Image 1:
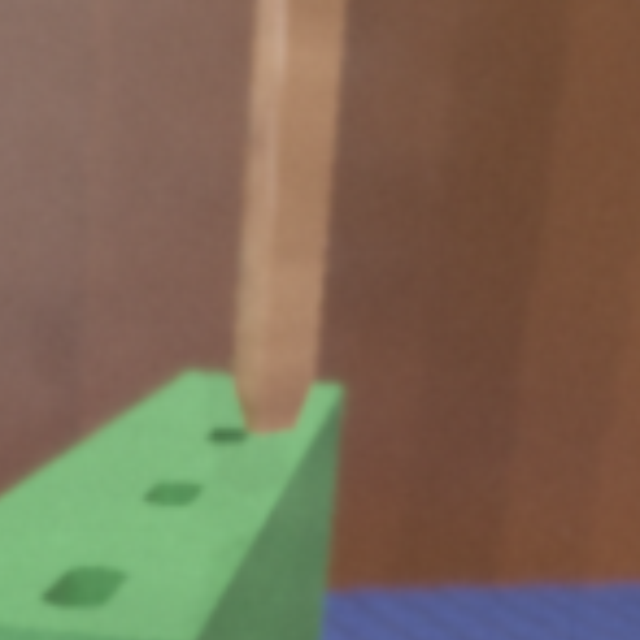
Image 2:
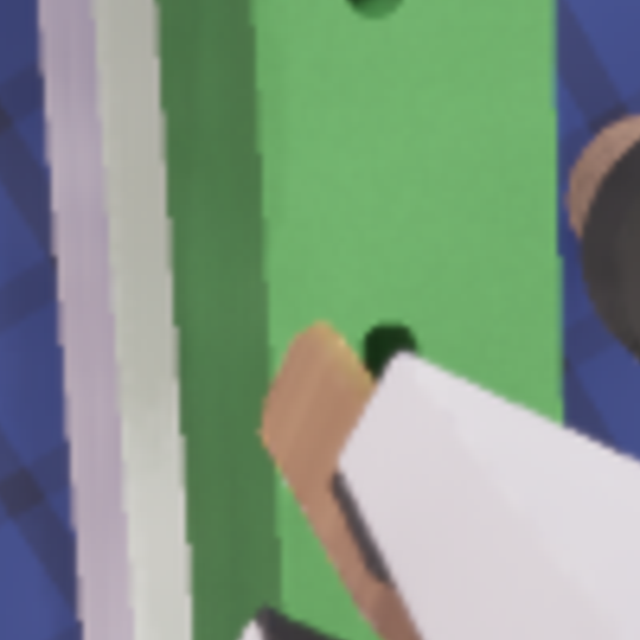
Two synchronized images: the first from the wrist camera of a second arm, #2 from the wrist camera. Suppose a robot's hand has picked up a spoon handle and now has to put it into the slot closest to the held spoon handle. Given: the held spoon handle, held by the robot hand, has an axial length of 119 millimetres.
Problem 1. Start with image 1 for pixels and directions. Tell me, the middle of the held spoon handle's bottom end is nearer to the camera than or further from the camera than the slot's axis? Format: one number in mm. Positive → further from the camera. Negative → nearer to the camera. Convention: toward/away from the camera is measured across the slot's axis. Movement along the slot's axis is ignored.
-5.5

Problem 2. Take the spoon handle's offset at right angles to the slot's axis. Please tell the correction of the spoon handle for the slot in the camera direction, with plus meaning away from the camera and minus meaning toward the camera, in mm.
+5.5 mm

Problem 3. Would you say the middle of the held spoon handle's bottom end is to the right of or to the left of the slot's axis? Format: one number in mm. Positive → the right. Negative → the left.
7.9

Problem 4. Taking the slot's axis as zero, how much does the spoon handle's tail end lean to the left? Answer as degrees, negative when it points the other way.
0

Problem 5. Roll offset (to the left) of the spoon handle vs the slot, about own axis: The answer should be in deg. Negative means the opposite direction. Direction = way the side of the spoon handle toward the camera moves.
27
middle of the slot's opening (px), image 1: (173, 493)
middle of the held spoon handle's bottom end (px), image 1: (271, 429)
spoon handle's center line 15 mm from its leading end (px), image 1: (284, 238)
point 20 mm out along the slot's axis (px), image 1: (185, 251)
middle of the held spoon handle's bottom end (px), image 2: (291, 372)
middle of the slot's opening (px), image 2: (391, 392)
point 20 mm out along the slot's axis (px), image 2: (450, 473)
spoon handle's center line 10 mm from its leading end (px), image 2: (316, 410)
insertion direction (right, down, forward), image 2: [-0.04, -0.27, 0.96]
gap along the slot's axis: 6.9 mm
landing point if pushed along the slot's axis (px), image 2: (275, 347)
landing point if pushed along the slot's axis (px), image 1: (265, 512)
